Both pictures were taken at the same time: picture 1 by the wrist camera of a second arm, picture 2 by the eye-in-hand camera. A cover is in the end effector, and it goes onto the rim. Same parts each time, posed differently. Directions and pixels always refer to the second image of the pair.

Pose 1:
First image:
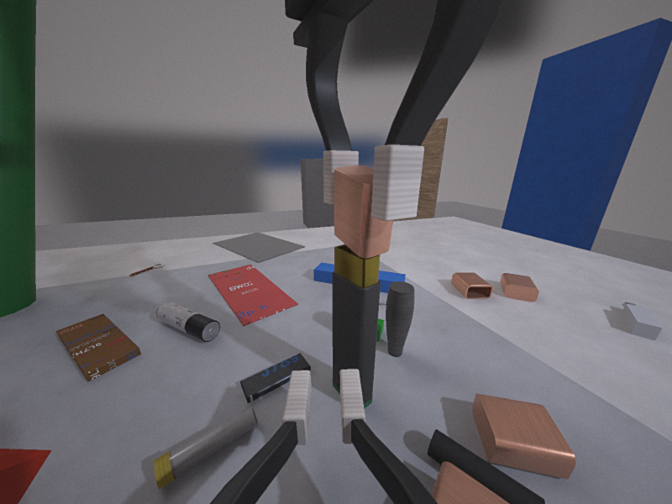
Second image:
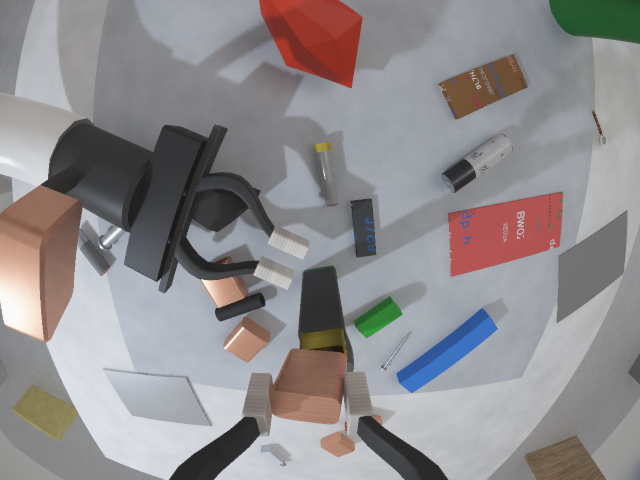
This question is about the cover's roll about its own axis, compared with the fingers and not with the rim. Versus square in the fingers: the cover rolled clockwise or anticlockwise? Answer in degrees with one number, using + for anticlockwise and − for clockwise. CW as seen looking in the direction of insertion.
0
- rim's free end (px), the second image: [323, 355]
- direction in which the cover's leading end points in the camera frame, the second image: [0.17, -0.22, 0.96]
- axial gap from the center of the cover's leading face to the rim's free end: 6.1 mm

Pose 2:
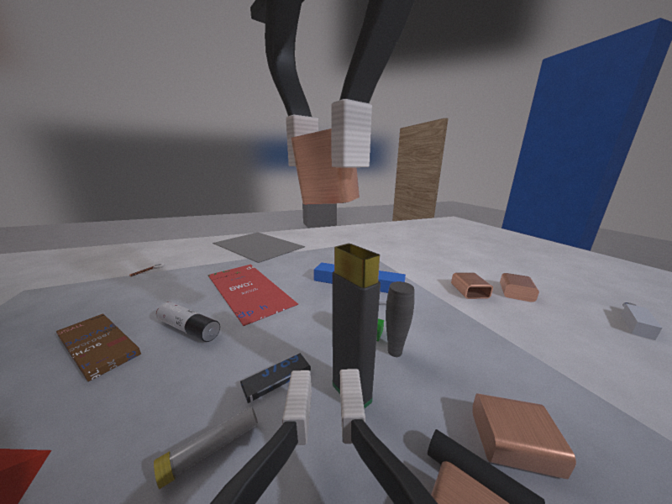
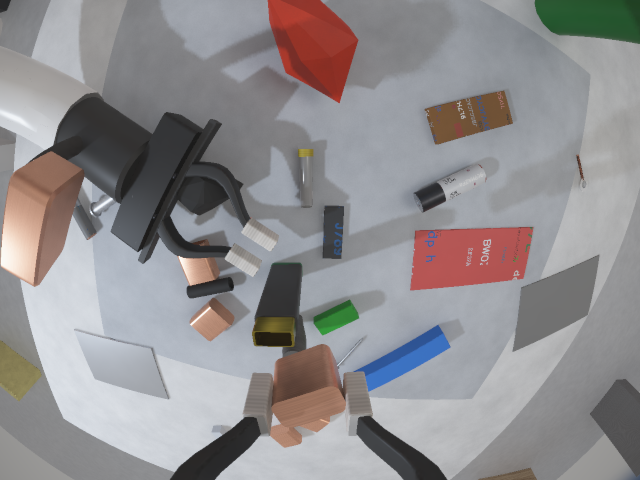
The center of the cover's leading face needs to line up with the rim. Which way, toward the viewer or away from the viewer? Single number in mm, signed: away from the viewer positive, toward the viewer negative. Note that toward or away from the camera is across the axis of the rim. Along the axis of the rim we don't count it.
4.9
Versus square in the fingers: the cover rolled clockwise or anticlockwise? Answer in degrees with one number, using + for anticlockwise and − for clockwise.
21
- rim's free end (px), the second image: [273, 339]
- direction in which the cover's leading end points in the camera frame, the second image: [-0.09, -0.20, 0.98]
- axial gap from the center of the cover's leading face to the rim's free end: 23.8 mm

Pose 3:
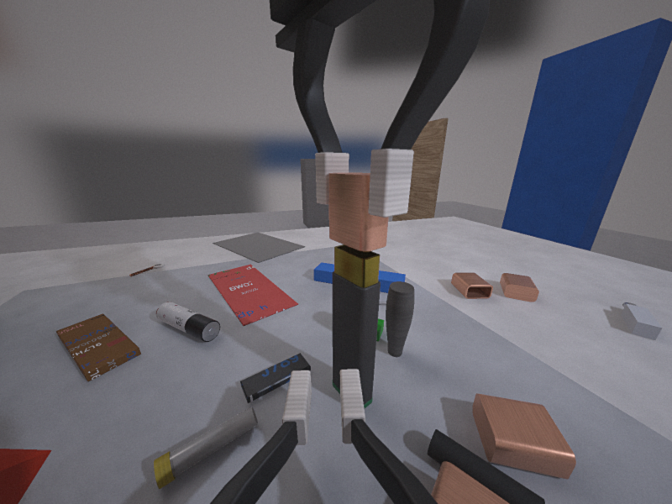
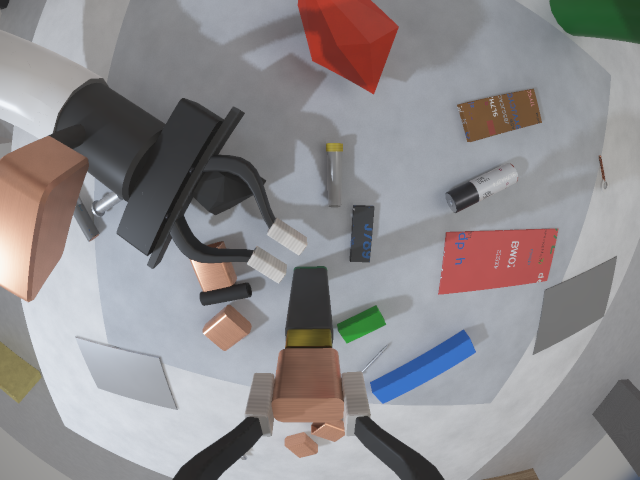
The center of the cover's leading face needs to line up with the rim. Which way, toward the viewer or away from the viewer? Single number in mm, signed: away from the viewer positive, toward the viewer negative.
0.0
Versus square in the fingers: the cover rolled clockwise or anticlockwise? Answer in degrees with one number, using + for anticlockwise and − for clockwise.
0
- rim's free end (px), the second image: [308, 354]
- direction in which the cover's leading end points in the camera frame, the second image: [-0.02, -0.31, 0.95]
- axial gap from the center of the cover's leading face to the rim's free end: 5.0 mm
